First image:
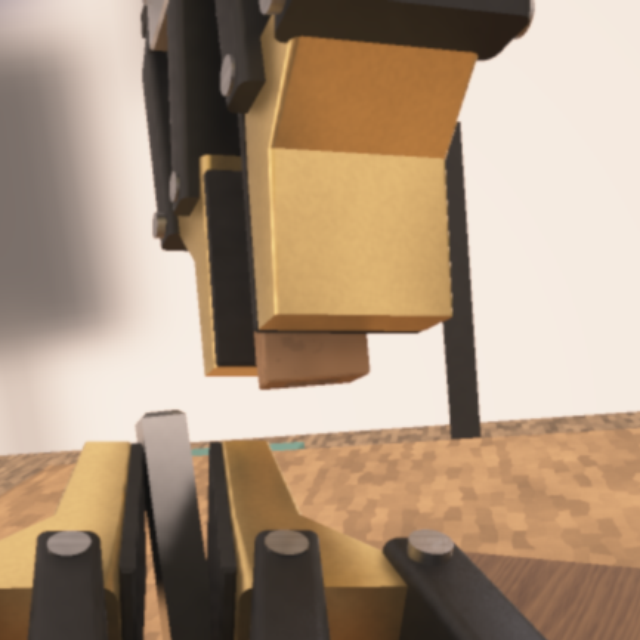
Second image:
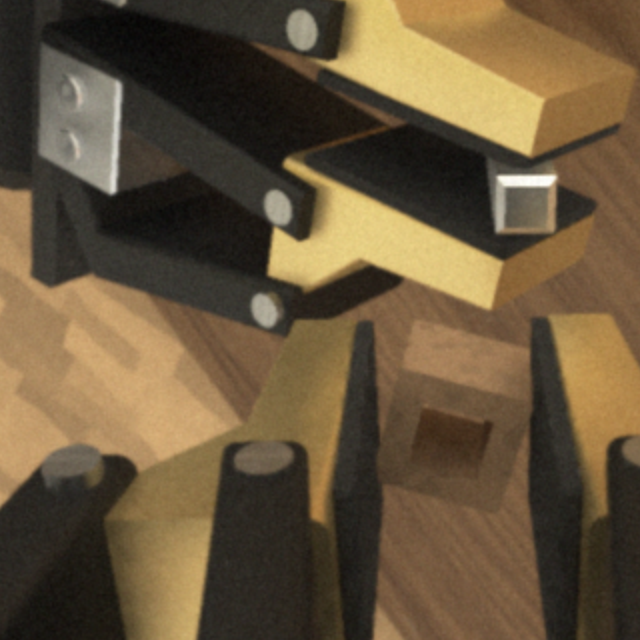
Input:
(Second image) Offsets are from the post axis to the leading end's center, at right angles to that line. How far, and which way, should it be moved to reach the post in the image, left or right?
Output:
9.0 mm right
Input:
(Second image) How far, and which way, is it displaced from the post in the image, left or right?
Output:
9.0 mm left
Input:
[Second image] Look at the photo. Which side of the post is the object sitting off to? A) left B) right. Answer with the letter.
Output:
A
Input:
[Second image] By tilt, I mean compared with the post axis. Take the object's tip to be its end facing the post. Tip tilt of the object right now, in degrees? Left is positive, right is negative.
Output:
-6°
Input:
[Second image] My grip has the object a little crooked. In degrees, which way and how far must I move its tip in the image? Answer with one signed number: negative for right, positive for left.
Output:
6°
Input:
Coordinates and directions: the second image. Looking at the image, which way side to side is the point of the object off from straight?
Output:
Right
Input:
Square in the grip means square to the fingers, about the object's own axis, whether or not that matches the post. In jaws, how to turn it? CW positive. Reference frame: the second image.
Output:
-15°
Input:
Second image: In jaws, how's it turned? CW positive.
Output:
+15°
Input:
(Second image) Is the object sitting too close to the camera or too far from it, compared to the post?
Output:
Too far
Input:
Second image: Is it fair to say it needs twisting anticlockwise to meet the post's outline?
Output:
Yes
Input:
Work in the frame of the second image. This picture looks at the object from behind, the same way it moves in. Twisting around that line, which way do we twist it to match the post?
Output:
Counterclockwise.
